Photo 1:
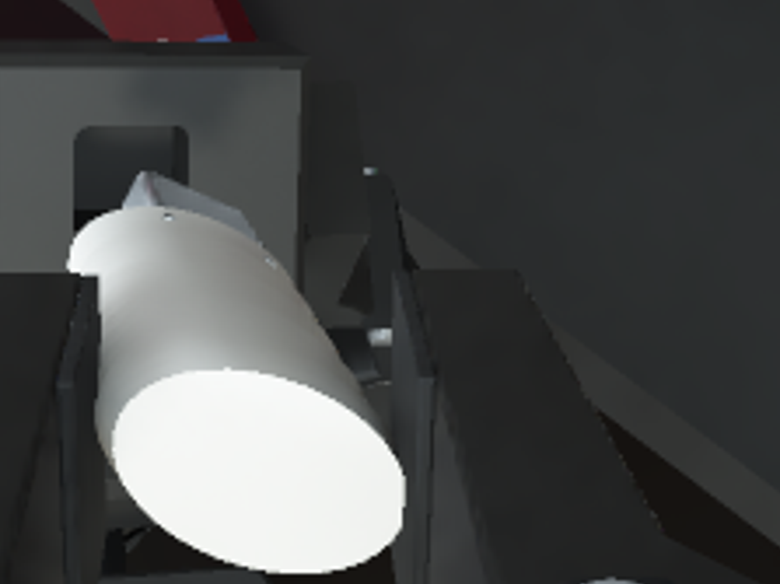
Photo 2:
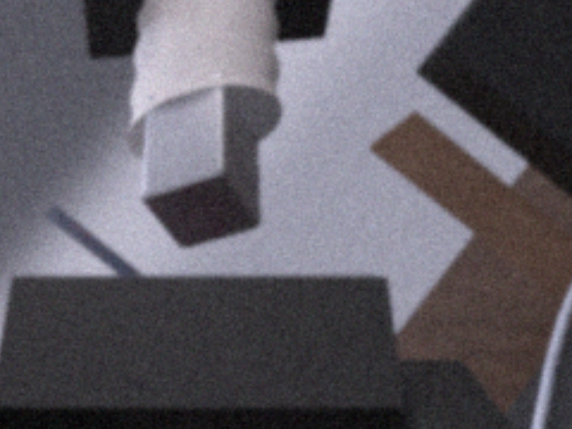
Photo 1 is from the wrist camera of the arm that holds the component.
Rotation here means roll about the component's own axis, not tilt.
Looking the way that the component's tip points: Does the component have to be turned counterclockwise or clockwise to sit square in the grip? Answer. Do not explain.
counterclockwise

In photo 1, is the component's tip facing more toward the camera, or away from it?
away
